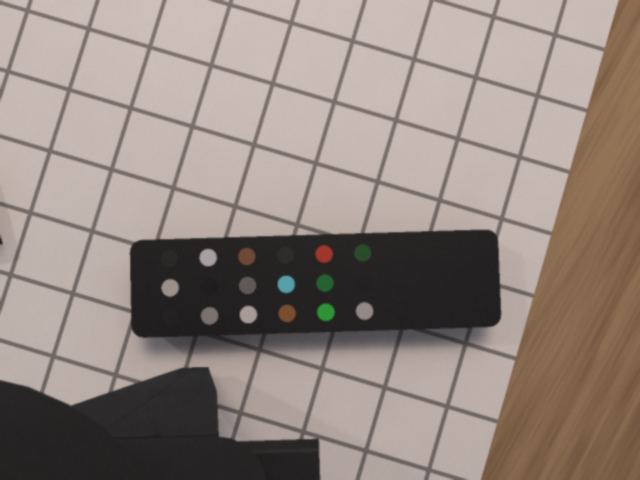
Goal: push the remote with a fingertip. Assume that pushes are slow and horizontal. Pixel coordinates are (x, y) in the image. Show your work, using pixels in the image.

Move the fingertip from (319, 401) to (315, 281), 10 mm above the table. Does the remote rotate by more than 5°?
Center of mass: (315, 281)
The line of the push goes through the center of mass.
That leaves almost no lever to turn it.
Answer: No.
